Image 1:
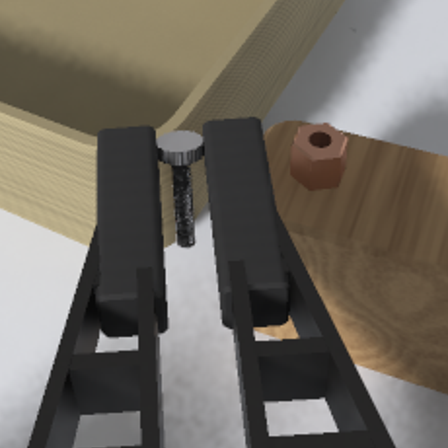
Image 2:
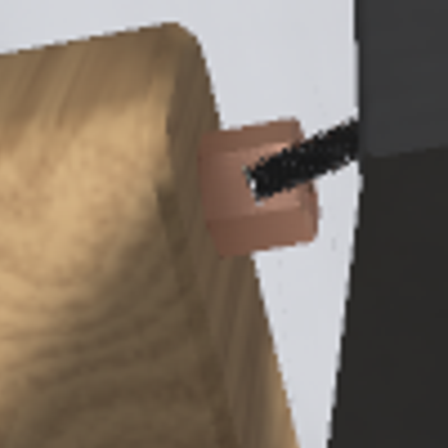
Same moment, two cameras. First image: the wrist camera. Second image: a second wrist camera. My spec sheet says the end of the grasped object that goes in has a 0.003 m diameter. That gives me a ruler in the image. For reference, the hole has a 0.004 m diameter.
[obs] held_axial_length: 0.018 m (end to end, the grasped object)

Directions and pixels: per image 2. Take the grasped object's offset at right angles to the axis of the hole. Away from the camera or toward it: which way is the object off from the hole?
toward

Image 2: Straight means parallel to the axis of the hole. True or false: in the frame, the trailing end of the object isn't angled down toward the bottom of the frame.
True

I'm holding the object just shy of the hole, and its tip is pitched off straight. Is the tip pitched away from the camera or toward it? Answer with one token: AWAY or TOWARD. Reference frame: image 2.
TOWARD

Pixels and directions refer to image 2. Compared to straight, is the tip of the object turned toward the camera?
Yes
